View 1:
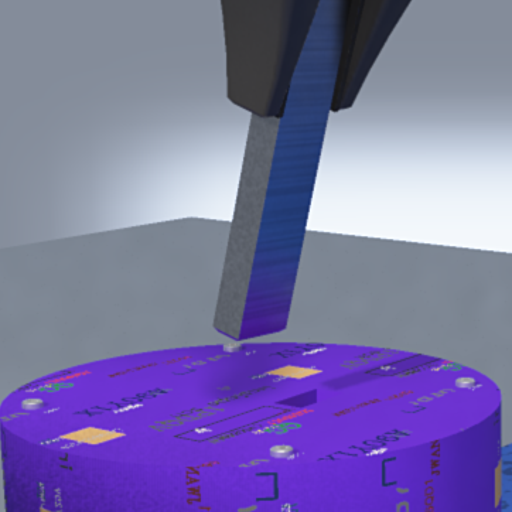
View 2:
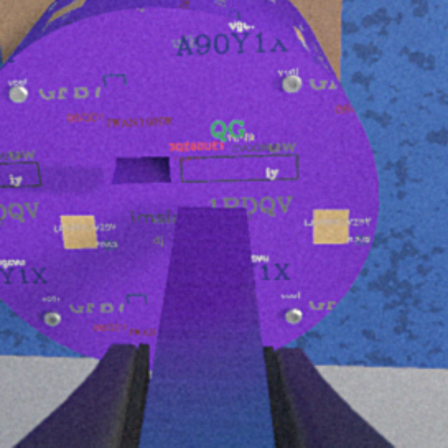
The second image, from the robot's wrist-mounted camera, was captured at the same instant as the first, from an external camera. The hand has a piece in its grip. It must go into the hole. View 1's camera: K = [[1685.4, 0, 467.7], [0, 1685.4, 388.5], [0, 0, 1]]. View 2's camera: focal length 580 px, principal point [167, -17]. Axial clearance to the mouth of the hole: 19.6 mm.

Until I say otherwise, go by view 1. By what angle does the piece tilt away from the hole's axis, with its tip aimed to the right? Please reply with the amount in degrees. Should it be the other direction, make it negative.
-12
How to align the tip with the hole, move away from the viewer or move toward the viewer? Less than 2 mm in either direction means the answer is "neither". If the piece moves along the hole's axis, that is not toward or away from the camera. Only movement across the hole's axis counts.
Away
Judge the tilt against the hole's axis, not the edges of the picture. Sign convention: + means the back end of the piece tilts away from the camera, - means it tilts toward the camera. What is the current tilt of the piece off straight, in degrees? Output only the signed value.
-9
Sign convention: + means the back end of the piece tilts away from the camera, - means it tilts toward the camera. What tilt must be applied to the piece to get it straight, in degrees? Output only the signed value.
+9
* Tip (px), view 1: [248, 332]
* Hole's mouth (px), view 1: [309, 398]
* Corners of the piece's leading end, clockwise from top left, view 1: [218, 331], [260, 323], [278, 332], [237, 341]
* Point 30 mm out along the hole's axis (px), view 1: [305, 274]
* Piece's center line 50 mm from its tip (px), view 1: [289, 120]
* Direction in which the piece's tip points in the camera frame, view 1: [-0.22, 0.91, 0.35]
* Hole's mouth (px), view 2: [140, 170]
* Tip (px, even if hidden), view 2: [212, 221]
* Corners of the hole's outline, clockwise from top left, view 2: [108, 157], [169, 156], [171, 182], [111, 184]
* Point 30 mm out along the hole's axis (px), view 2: [127, 248]
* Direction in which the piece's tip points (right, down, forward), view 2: [0.09, -0.03, 1.00]
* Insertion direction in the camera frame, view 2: [0.05, -0.28, 0.96]
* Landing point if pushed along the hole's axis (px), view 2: [210, 173]
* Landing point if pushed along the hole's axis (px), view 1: [251, 414]
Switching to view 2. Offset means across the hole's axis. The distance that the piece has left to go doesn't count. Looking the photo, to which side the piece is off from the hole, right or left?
Right
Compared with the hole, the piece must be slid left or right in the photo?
Left
